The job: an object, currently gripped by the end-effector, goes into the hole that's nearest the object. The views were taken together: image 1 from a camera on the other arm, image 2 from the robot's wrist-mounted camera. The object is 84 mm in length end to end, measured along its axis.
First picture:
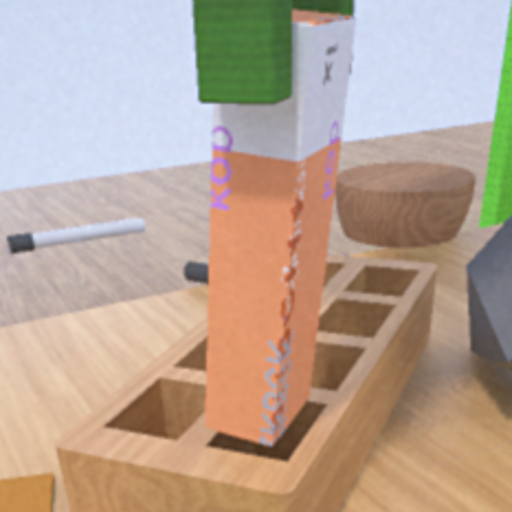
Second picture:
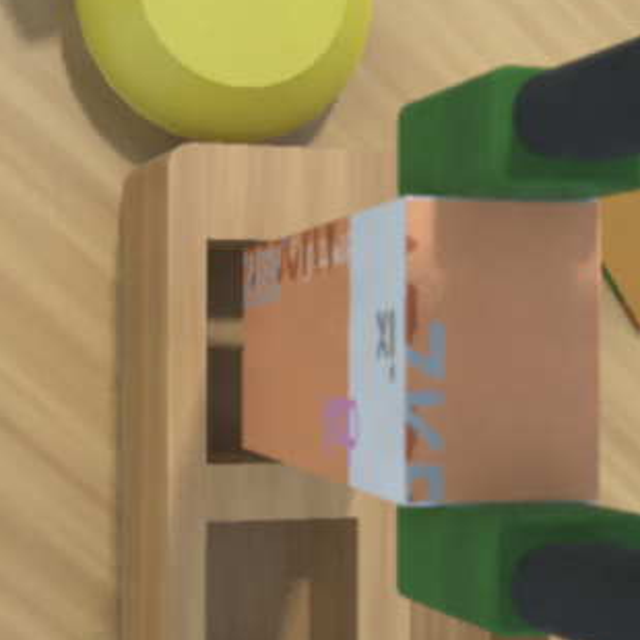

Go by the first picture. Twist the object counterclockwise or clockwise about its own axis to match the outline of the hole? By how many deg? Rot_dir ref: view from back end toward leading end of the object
0 degrees
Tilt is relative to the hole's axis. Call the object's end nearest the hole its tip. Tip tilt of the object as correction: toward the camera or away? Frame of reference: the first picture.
As correction, the tip should be tilted 2° toward the camera.
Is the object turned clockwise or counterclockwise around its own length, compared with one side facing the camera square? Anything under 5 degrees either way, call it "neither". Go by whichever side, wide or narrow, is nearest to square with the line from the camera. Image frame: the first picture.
clockwise
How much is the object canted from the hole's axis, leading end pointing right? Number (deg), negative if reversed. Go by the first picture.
-6
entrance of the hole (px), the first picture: (268, 424)
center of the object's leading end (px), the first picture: (259, 412)
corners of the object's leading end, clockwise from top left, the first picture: (247, 382), (309, 398), (272, 447), (205, 428)
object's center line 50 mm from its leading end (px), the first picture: (275, 207)
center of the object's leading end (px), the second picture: (307, 349)
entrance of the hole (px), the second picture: (283, 351)
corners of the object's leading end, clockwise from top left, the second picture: (243, 251), (370, 253), (370, 446), (242, 447)
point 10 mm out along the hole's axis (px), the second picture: (305, 352)
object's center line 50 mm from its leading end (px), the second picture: (403, 350)
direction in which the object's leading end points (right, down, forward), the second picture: [-0.20, 0.00, 0.98]
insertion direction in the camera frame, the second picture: [-0.30, 0.00, 0.95]
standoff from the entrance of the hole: 3.1 mm
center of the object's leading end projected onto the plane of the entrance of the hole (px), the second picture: (300, 349)
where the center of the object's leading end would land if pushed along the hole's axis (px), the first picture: (259, 423)
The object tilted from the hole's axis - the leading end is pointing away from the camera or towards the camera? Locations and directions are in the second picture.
away
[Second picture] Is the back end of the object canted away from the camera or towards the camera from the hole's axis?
towards
